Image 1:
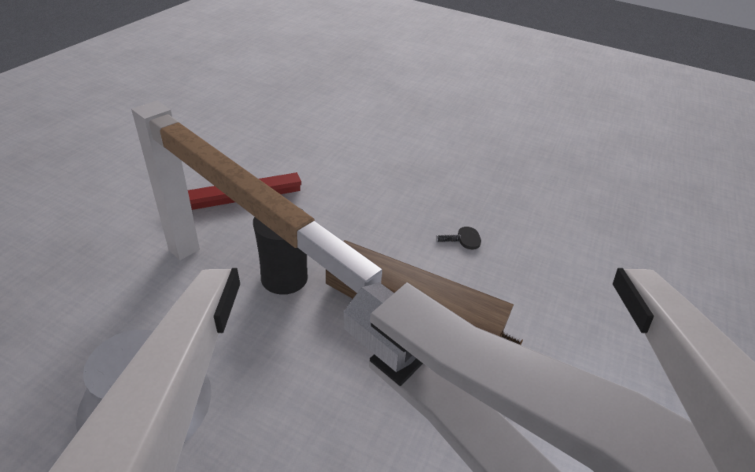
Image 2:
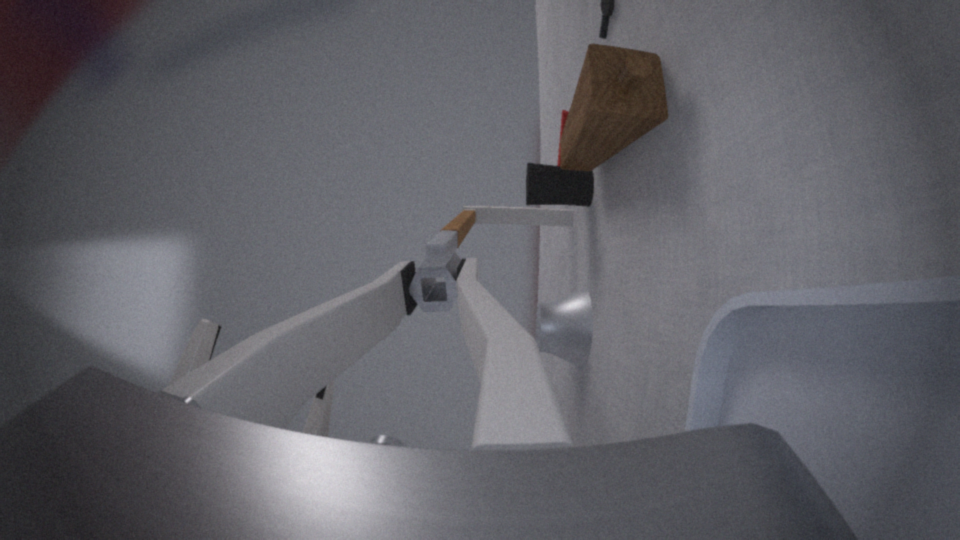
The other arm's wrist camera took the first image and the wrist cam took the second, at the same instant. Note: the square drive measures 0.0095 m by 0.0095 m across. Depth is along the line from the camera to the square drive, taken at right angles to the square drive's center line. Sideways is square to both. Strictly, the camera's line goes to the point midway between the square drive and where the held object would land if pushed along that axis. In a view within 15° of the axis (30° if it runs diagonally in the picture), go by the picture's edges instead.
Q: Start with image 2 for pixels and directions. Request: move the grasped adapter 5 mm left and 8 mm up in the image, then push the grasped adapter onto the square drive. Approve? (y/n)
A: No. Turn the grasped adapter 5° clockwise, as seen from its tail end. Then make that move, and push it straight on.
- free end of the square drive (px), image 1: (374, 284)
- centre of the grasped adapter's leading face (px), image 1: (361, 305)
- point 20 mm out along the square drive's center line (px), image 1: (415, 315)
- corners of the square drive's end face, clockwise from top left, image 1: (367, 282), (382, 271), (380, 286), (365, 297)
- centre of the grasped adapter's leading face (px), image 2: (445, 271)
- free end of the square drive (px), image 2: (435, 254)
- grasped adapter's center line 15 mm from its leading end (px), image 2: (439, 281)
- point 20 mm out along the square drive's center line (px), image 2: (425, 266)
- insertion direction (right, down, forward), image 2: [0.08, -0.28, 0.96]
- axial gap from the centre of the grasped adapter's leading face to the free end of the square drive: 1 mm
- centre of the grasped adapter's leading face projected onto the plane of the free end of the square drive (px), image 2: (445, 270)
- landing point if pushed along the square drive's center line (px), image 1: (359, 303)
